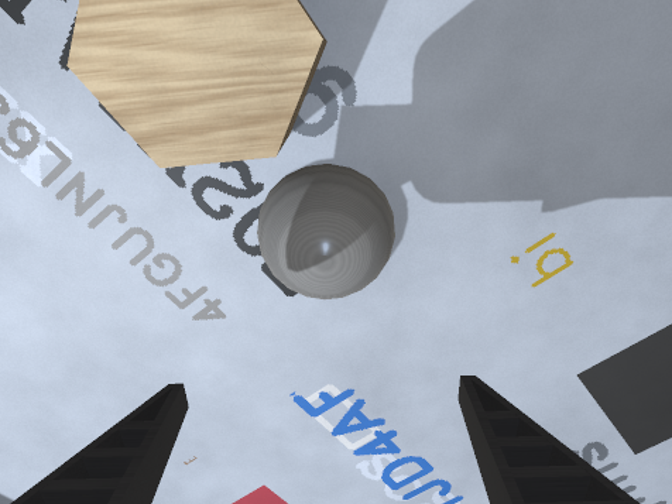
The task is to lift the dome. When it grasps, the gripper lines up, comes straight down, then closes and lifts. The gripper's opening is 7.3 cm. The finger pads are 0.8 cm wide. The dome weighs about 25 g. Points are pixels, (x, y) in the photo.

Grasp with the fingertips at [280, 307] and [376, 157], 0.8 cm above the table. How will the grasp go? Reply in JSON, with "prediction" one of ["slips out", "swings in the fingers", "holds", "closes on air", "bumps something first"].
{"prediction": "holds"}
